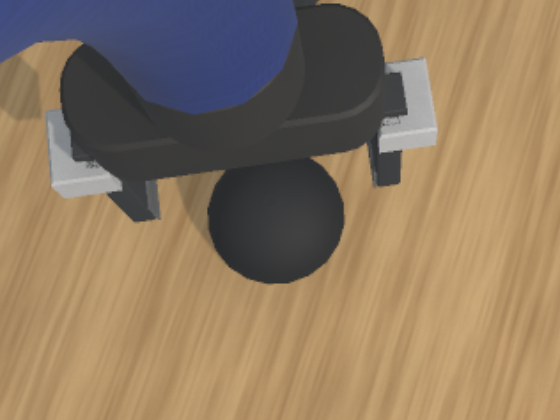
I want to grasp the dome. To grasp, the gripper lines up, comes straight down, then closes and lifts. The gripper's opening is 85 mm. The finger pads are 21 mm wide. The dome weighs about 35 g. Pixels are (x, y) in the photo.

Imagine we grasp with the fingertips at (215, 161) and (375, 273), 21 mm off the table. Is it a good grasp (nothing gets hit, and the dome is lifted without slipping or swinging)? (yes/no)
no
